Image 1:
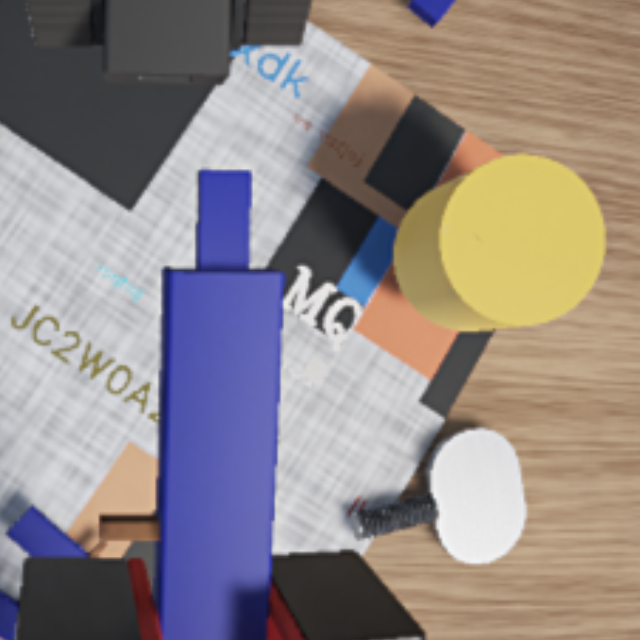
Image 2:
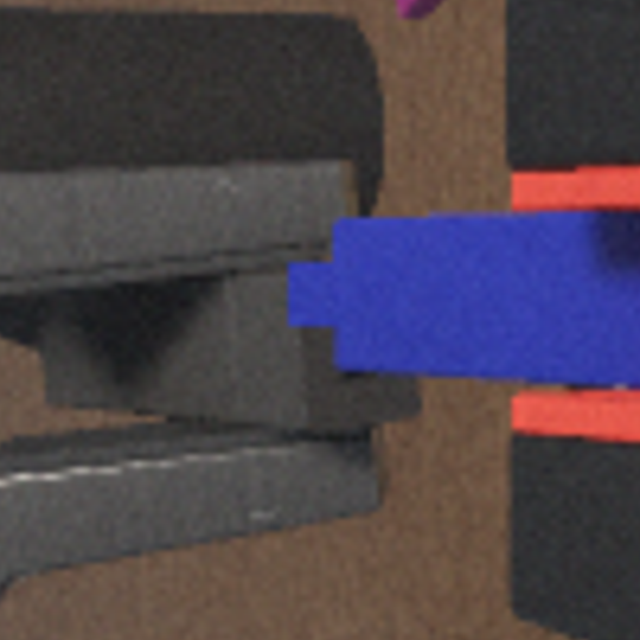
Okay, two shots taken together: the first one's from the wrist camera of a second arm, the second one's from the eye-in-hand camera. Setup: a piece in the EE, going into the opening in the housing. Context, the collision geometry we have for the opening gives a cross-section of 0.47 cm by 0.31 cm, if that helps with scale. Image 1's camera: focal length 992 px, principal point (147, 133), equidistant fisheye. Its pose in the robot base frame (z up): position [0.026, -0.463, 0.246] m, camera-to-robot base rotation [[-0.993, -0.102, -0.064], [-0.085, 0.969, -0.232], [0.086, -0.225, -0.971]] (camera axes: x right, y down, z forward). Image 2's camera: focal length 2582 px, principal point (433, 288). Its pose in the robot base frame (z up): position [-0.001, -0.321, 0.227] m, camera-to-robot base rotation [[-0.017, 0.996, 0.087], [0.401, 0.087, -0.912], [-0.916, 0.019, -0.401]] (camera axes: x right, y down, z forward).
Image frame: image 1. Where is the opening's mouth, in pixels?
(165, 79)
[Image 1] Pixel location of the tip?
(224, 169)
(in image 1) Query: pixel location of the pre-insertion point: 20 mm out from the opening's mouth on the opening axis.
(160, 296)
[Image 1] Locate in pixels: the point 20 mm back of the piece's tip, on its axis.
(217, 408)
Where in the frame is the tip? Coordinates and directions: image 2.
(303, 292)
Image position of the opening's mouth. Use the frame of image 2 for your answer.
(359, 347)
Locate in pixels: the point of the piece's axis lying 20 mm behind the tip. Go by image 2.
(476, 295)
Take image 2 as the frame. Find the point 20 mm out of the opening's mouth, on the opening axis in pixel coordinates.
(525, 355)
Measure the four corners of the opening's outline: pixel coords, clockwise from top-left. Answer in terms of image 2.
(338, 315), (375, 311), (381, 378), (343, 383)
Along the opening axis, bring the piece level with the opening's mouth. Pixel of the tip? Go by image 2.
(240, 291)
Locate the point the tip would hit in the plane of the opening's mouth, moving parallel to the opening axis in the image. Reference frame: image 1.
(226, 68)
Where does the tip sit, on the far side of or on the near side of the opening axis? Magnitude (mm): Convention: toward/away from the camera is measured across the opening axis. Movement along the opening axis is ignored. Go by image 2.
9.8 mm to the near side
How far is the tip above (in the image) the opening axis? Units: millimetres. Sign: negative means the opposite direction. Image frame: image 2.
+3.6
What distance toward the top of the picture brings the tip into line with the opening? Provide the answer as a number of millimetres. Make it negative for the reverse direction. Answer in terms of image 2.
-3.6
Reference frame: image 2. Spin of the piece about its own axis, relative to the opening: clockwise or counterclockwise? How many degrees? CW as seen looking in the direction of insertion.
Hard to tell from this view: somewhere between 25° clockwise and 6° counterclockwise. A closer look or another angle would help.
